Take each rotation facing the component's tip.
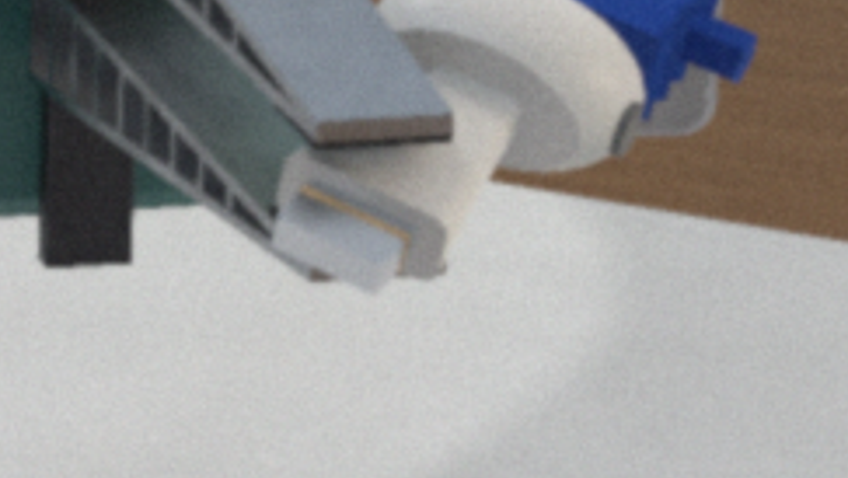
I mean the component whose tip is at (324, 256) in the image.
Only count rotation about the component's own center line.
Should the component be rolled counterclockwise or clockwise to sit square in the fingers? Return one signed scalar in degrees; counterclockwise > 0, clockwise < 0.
16
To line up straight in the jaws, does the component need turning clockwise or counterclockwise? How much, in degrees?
Counterclockwise, 16°
